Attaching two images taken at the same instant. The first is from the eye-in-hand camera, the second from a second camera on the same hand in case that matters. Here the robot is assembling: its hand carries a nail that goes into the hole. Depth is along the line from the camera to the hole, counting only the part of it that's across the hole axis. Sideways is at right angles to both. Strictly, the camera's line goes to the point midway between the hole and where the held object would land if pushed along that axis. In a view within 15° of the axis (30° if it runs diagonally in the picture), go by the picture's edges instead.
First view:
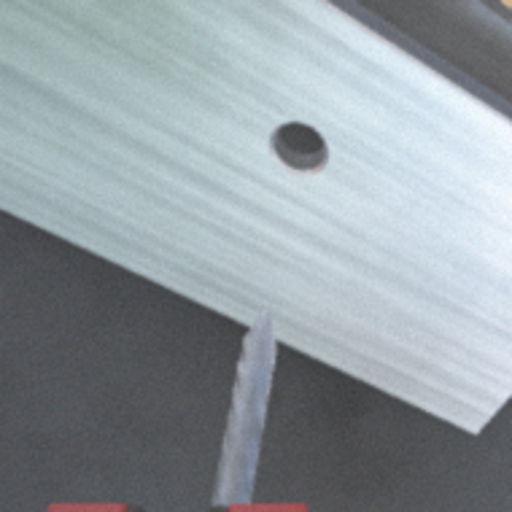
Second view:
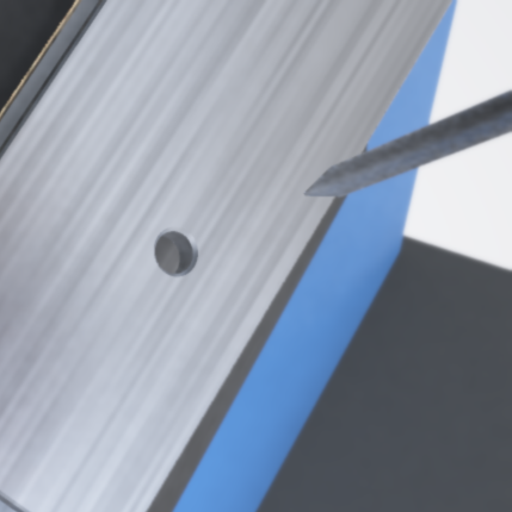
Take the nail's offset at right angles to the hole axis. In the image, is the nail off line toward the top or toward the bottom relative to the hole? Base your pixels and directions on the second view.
Toward the top
